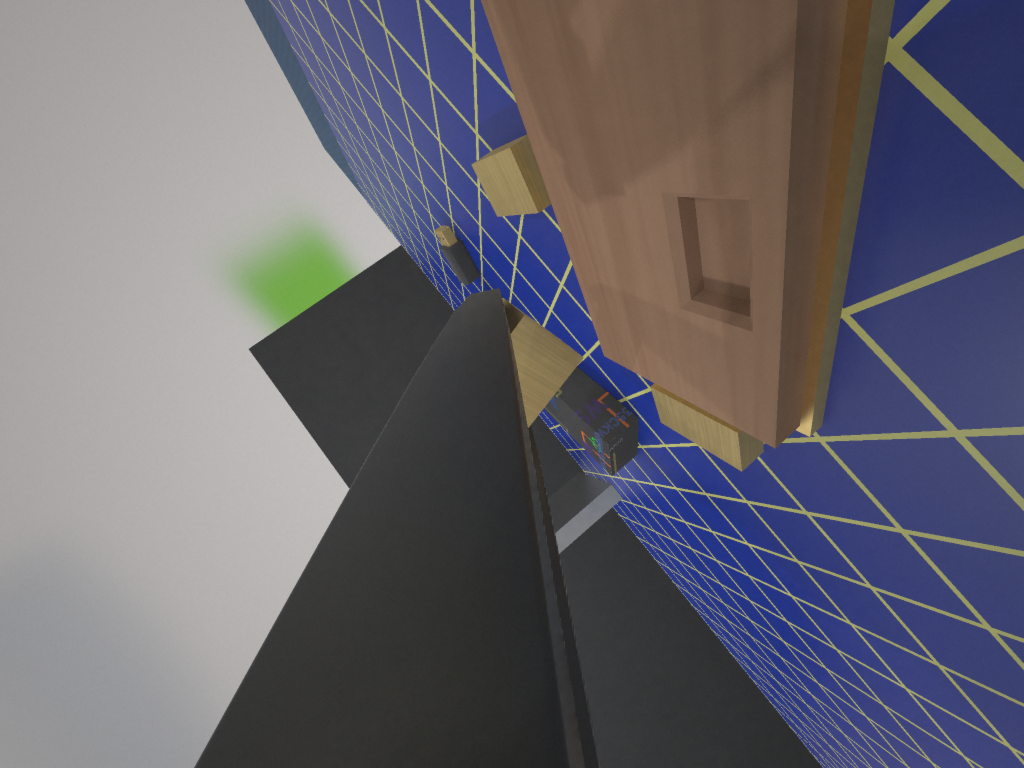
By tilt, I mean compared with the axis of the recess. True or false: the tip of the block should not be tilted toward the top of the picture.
True
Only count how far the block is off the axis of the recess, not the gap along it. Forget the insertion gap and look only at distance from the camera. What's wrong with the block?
Too far from the camera.
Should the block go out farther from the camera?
No
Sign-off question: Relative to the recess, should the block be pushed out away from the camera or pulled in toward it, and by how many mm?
In toward the camera, 14 mm
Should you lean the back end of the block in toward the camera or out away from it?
toward
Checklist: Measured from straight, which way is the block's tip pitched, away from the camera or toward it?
The tip is pitched 20.0° toward the camera.
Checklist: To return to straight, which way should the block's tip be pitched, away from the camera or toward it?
The tip should be pitched 20.0° away from the camera.
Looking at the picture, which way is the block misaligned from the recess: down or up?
Up
